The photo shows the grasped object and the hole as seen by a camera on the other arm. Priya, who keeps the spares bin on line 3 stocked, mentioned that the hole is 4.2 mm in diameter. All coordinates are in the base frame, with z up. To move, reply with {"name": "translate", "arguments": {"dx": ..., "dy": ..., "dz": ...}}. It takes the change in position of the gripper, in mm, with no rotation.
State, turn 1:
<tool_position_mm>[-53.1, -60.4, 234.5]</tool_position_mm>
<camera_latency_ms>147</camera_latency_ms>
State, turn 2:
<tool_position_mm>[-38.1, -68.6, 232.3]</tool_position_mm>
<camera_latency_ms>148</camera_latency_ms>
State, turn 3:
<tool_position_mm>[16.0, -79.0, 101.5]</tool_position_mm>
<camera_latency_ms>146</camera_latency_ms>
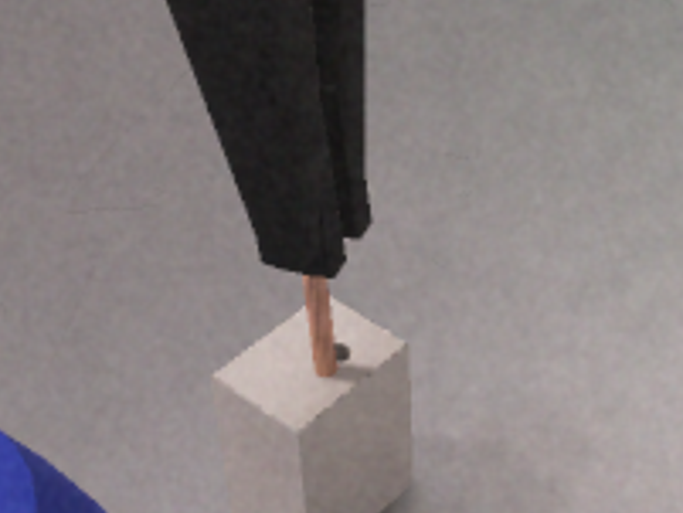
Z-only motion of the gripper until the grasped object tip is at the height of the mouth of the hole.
{"name": "translate", "arguments": {"dx": 0.0, "dy": 0.0, "dz": -0.3}}
